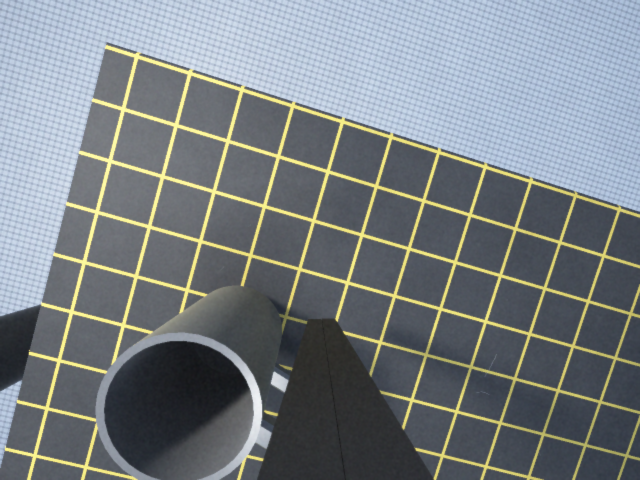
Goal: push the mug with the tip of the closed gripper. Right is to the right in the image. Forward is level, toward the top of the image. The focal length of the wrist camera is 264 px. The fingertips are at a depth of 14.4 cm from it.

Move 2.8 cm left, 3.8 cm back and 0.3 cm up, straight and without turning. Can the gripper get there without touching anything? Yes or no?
No

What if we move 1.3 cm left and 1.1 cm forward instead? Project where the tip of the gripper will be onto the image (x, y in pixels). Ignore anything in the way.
(297, 302)

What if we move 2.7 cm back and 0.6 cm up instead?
(321, 376)

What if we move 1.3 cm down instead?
(320, 314)

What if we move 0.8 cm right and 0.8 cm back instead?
(336, 336)

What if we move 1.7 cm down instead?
(320, 312)

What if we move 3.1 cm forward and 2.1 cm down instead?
(320, 261)
